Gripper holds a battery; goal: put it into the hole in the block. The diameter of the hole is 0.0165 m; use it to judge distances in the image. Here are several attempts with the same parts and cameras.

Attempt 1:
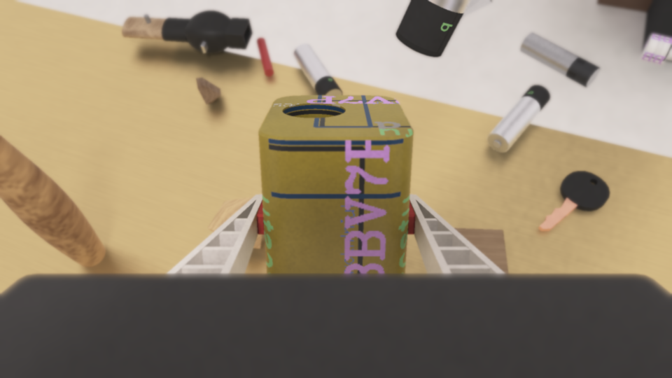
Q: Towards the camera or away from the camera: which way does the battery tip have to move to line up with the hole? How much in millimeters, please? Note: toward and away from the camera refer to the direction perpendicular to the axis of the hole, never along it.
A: Towards, 18.2 mm
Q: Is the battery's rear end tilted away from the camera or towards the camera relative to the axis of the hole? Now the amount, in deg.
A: Towards, 13°
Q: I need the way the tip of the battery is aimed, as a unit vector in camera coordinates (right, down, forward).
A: [-0.36, 0.75, 0.56]

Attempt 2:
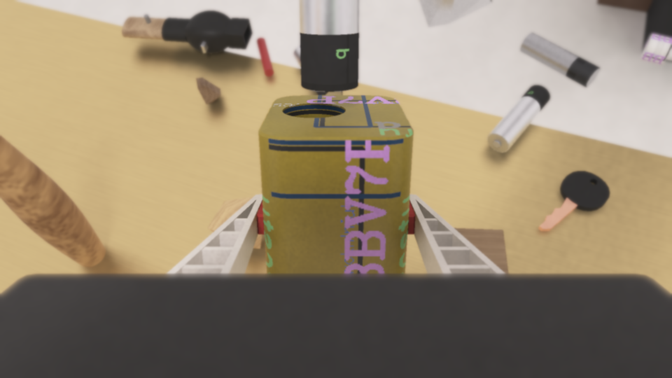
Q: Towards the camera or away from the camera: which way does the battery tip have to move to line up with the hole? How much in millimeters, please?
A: Away, 3.4 mm
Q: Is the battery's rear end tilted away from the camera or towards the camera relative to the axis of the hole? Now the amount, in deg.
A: 0°
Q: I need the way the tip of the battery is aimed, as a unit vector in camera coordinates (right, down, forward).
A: [0.00, 0.93, 0.38]

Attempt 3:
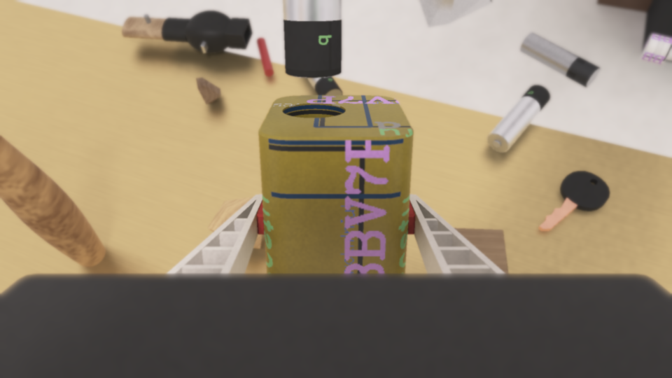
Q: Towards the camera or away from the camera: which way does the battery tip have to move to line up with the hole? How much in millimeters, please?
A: 0.0 mm
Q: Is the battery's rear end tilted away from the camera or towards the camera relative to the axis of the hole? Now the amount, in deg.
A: 0°
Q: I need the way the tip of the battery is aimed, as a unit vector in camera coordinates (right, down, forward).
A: [0.00, 0.93, 0.38]

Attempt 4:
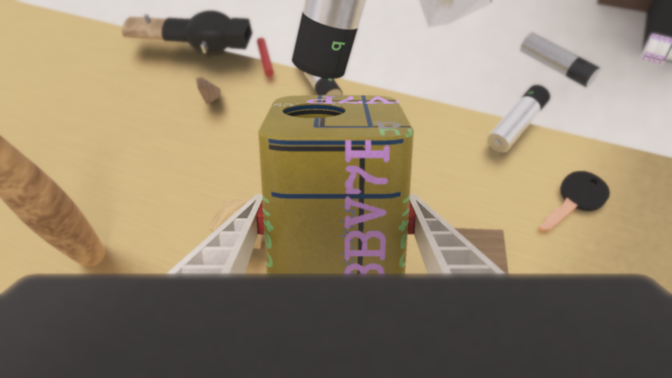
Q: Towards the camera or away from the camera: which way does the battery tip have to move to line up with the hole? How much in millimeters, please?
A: Towards, 4.2 mm
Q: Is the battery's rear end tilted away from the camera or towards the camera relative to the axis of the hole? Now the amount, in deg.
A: Towards, 12°
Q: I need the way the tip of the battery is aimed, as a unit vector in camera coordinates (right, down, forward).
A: [-0.26, 0.80, 0.54]

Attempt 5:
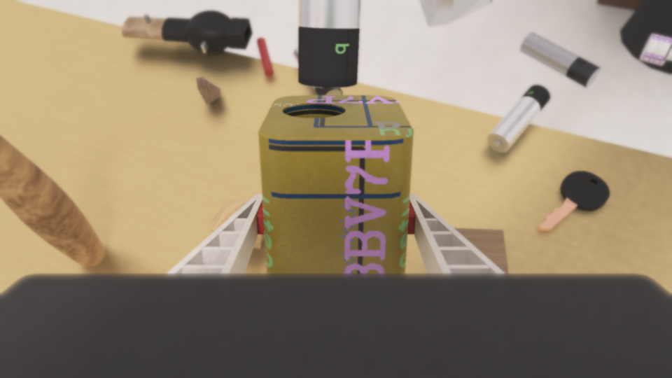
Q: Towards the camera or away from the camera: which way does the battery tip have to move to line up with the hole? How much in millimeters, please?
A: Away, 7.2 mm
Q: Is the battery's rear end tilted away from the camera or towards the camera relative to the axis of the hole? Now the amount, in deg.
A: Away, 2°
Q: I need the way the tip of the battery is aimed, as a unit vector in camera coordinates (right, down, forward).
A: [-0.03, 0.94, 0.35]

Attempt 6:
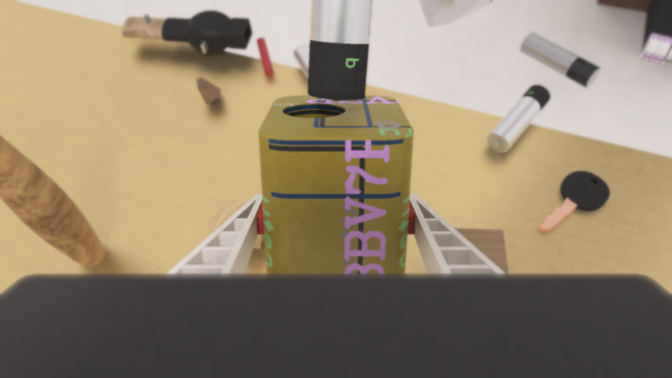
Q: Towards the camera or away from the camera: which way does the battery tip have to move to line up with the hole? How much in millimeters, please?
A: Away, 5.0 mm
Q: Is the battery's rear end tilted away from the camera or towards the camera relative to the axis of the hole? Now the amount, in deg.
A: Away, 3°
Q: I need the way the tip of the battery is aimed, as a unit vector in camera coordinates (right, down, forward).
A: [-0.06, 0.94, 0.34]

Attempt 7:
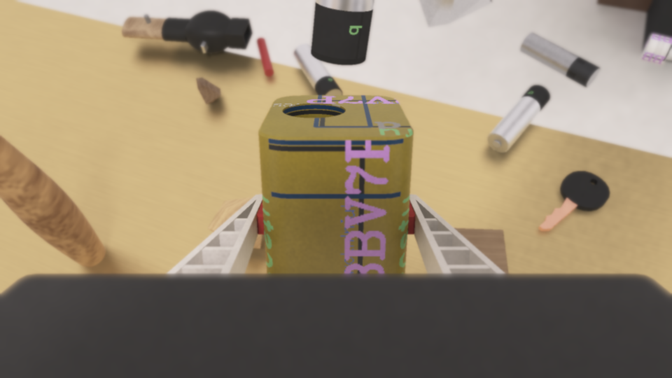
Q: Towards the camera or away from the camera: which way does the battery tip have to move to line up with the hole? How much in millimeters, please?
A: Towards, 3.3 mm
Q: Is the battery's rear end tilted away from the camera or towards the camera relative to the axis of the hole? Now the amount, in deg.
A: Towards, 10°
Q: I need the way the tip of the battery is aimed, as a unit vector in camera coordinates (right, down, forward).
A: [-0.11, 0.84, 0.52]

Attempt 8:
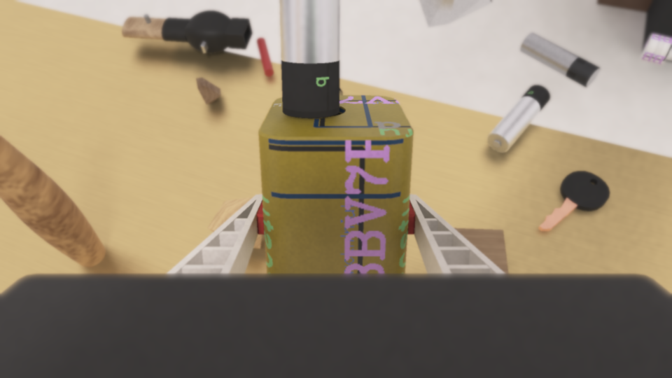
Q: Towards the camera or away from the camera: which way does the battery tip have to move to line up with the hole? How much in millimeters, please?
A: Away, 4.5 mm
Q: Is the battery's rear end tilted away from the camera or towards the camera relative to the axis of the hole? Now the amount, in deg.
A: Away, 1°
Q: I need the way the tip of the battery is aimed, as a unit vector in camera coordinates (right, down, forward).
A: [-0.01, 0.93, 0.37]
